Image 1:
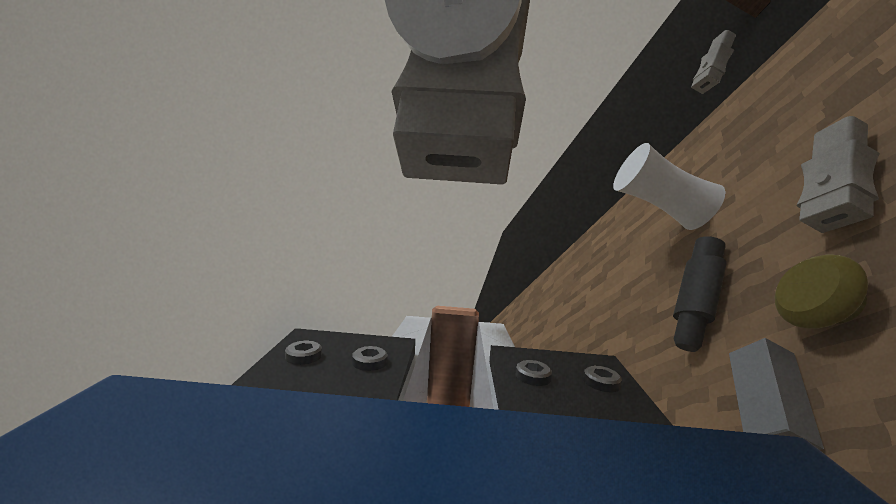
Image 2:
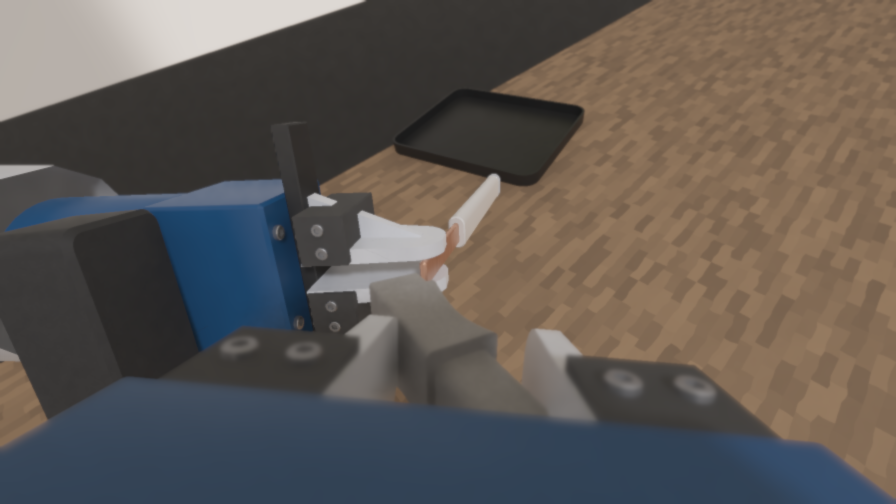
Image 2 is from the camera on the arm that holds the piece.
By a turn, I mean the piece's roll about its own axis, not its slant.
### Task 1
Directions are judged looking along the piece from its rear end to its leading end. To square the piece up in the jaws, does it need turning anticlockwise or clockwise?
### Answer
clockwise
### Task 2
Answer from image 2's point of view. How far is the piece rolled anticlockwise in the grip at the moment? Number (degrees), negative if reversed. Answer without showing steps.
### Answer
4
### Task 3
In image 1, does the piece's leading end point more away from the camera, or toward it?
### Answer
toward
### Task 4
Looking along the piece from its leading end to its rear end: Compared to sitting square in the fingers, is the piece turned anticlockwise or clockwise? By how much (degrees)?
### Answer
4° clockwise
